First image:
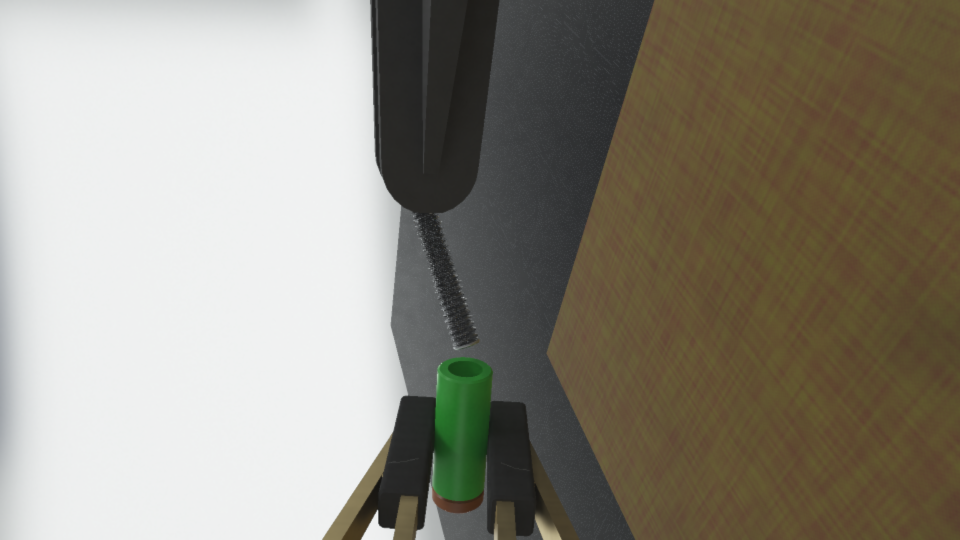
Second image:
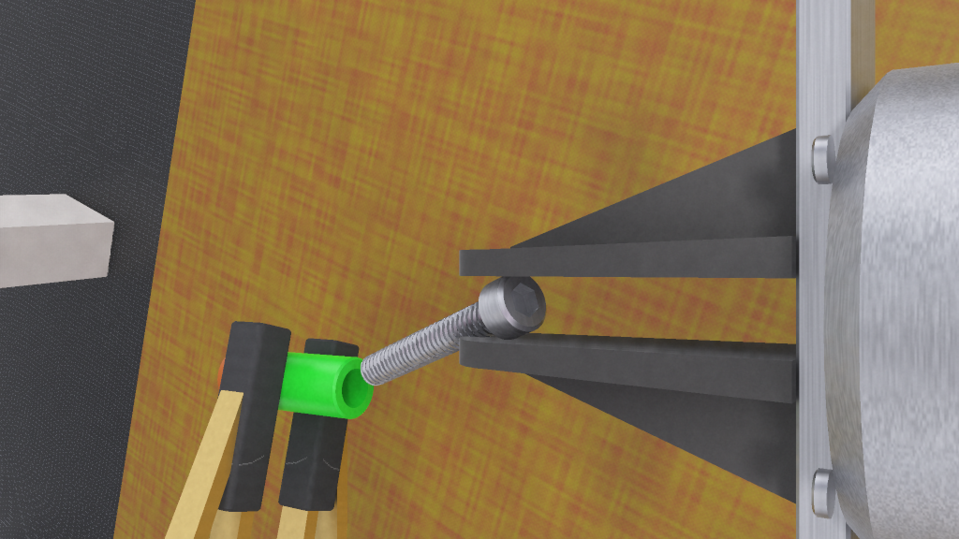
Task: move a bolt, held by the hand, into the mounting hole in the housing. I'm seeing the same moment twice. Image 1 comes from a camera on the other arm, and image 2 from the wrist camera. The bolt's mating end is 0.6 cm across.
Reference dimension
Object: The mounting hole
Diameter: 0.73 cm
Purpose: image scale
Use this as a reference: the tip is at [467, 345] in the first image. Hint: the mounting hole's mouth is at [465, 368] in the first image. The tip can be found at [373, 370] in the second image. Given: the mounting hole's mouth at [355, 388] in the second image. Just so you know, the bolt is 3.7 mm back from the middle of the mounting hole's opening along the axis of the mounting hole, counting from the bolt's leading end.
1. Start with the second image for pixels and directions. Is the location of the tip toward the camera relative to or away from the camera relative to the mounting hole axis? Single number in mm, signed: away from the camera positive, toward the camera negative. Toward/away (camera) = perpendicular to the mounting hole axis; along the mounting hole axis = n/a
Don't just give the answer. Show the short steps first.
The second image: tip at [373, 370], mounting hole at [355, 388]
The first image: tip at [467, 345], mounting hole at [465, 368]
Let g be the gap along the axis, d the offset away from the second image's camera, and s the offset downward in the second image
s ≈ -3.5 mm
In the second image it looks 2.9 mm out along the axis: 0.75 g + 0.66 d + 0.01 s = 2.9
In the first image it looks 0.1 mm across the axis (right is positive): 1.0 d + 0.06 s = 0.1
Solving: g = 3.6 mm, d = 0.3 mm
=> 0.3
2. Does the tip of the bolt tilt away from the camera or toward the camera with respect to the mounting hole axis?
away
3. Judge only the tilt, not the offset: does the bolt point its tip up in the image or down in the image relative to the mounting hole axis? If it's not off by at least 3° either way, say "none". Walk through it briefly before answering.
Tip at [373, 370]
30 mm back along its center line: [467, 326]
If it were straight, that would be at [512, 382]
The difference has a component of 49.8 px up in the image
At about 6.17 px/mm, that's 49.8 / 6.17 = 8.1 mm
Its back end leans asin(8.1 / 30) = 16° that way, so its tip points down in the image
=> down
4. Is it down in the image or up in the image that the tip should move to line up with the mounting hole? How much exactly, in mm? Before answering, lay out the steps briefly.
Tip at [373, 370], mounting hole at [355, 388]
Gap along the axis ≈ 3.7 mm
Pushed straight in, it lands at [358, 369]
Its miss has a component of 18.9 px up in the image
Scale that way ≈ 5.39 px/mm
Offset = 18.9 / 5.39 = 3.5 mm
=> 3.5 mm down
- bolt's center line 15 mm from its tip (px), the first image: [445, 277]
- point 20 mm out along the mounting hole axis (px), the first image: [470, 278]
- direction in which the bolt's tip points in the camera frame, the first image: [0.30, 0.95, 0.06]
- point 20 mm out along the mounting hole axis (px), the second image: [442, 397]
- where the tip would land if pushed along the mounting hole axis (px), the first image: [466, 361]
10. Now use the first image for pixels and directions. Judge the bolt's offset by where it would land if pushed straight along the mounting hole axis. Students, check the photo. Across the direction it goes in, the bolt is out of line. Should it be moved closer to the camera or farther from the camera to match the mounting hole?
Closer
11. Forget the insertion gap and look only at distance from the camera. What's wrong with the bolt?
Too far from the camera.
